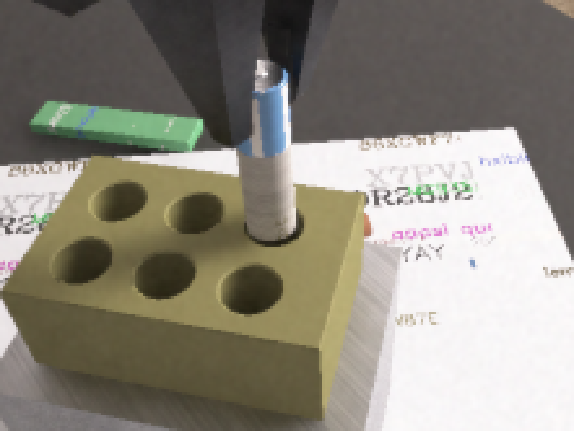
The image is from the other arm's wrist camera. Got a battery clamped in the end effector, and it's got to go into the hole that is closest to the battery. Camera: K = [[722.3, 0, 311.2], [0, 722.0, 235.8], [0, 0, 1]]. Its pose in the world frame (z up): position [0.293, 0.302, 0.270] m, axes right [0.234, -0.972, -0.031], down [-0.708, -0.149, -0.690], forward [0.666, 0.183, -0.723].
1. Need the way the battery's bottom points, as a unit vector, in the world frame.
[0.00, 0.00, -1.00]
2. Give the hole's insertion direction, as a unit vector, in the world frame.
[0.00, 0.00, -1.00]
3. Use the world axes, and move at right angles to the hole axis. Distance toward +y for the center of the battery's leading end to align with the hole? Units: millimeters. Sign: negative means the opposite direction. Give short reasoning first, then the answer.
Move to the right ≈ 0.9 mm, along [0.34, -0.94, 0.00]
Move away from the viewer ≈ 0.0 mm, along [0.94, 0.34, 0.00]
y: 0.9 × -0.94 + 0.0 × 0.34 = -0.8 mm
Answer: -0.8
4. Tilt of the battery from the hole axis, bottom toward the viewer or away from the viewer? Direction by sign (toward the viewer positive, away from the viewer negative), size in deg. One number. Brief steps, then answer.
Bottom at [271, 224]
30 mm back along its center line: [263, 141]
If it were straight, that would be at [263, 141]
The difference has a component of 0.0 px away from the viewer
At about 2.46 px/mm, that's 0.0 / 2.46 = 0.0 mm
Its rear end leans asin(0.0 / 30) = 0° that way
Answer: 0
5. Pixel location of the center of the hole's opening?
[274, 224]
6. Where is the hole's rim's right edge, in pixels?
[303, 221]
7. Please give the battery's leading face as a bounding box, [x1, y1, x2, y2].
[246, 206, 296, 242]
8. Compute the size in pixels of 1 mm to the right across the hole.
3.5
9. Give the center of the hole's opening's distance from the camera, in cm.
20.7 cm
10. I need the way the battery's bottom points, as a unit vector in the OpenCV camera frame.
[0.03, 0.69, 0.72]
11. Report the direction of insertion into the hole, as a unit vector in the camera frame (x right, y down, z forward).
[0.03, 0.69, 0.72]
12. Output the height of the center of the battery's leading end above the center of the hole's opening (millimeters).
0.1 mm
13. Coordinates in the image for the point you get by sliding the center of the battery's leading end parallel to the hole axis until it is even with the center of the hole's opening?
[271, 224]
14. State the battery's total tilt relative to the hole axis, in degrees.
0 deg
